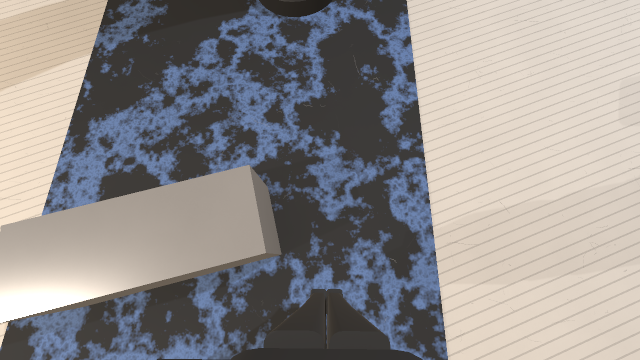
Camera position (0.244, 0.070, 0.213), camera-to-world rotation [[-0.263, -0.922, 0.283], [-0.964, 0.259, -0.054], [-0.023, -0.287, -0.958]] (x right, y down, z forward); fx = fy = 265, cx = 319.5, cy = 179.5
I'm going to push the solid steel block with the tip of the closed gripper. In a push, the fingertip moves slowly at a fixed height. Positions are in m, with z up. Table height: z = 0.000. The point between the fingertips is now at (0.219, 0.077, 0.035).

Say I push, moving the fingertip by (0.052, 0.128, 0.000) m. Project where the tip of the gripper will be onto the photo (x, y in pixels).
(112, 274)

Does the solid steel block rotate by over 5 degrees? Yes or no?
Yes

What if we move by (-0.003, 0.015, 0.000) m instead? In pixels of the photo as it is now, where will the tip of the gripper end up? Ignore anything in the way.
(304, 315)

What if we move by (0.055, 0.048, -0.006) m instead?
(237, 237)

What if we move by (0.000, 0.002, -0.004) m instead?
(323, 304)

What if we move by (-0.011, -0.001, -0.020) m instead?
(332, 315)

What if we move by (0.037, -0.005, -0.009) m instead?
(318, 243)

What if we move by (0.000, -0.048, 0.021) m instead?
(410, 285)

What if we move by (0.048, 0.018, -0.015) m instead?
(283, 237)
